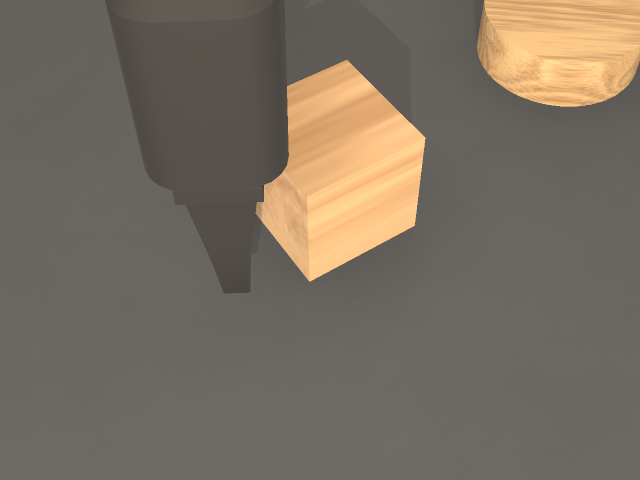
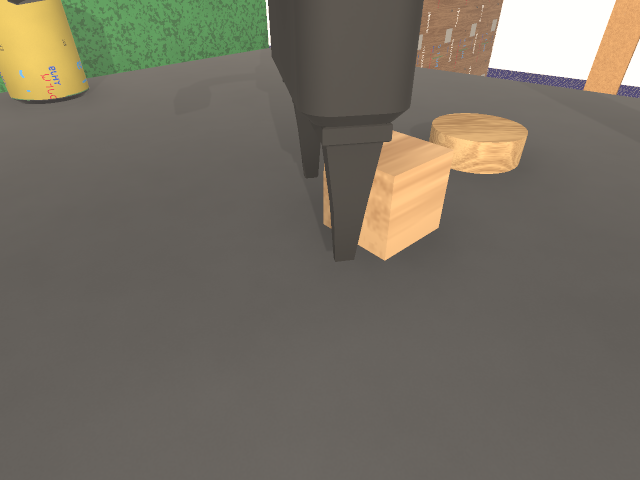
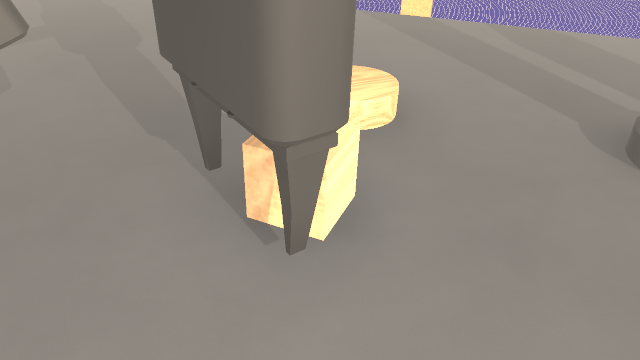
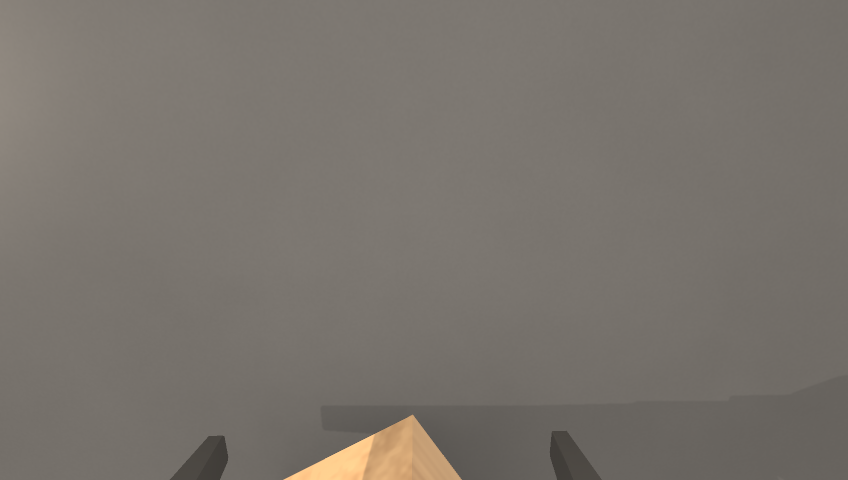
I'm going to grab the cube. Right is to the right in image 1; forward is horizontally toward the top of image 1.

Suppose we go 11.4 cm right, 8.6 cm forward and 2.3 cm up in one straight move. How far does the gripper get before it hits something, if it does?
About 1.9 cm
